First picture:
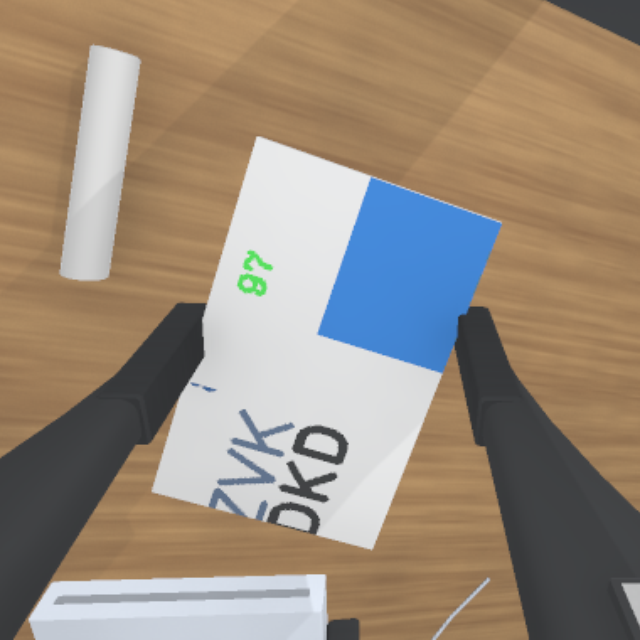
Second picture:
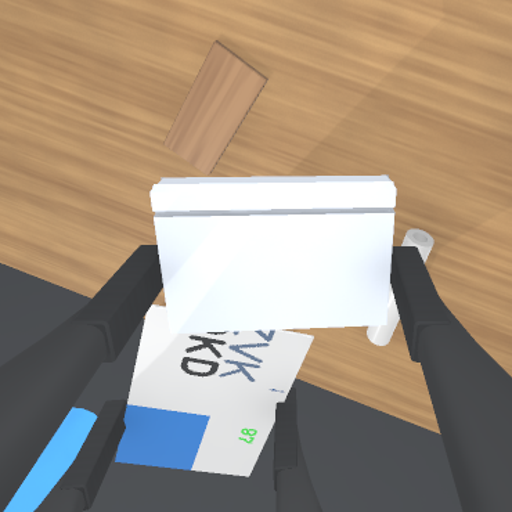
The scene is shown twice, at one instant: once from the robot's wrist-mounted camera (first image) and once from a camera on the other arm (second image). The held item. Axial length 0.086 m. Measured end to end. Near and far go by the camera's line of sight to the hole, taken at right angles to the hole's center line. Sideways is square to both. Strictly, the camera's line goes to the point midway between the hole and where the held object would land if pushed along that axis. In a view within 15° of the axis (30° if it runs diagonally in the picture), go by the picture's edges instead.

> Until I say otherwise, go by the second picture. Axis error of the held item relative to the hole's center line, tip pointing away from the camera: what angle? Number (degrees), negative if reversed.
-10
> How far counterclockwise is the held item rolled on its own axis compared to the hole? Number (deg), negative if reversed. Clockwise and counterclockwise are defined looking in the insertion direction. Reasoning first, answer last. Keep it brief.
Across its tip, its midline runs from (153, 304) to (310, 335)
Matched to the hole, that would run from (153, 303) to (310, 337)
So it's rolled about 1° clockwise
So: -1
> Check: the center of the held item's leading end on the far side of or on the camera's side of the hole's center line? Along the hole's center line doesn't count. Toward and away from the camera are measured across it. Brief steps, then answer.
The second picture: tip at (235, 320), hole at (281, 319)
The first picture: tip at (264, 520), hole at (184, 596)
Let g be the gap along the axis, d the offset away from the second picture's camera, and s the offset to the right in the second picture
s ≈ -14.0 mm
In the second picture it looks -0.8 mm out along the axis: 0.79 g - 0.62 d - 0.04 s = -0.8
In the first picture it looks 7.1 mm out along the axis: 0.62 g + 0.63 d + 0.47 s = 7.1
Solving: g = 8.6 mm, d = 13.2 mm
So: far side
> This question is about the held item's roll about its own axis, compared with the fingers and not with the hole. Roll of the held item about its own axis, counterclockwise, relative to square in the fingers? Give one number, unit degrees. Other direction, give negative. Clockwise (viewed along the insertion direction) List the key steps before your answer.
Across its tip, its midline runs from (153, 304) to (310, 335)
Square in the fingers, that would run from (152, 306) to (310, 334)
So it's rolled about 1° counterclockwise
So: 1
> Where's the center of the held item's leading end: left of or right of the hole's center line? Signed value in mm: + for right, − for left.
-14.0
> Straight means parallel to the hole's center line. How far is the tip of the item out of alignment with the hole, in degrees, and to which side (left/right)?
17 degrees, right
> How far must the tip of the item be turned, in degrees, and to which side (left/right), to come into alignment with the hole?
17 degrees, left
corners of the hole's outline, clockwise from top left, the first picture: (60, 595), (307, 588), (306, 596), (55, 604)
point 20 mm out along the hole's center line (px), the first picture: (172, 528)
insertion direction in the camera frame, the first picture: [-0.03, 0.94, 0.33]
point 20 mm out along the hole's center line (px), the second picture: (283, 373)
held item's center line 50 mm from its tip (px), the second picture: (202, 415)
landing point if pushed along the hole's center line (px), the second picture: (233, 298)
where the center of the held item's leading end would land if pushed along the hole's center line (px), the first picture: (267, 547)
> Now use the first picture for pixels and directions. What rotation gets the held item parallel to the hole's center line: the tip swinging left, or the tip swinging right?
right
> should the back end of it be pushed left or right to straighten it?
left
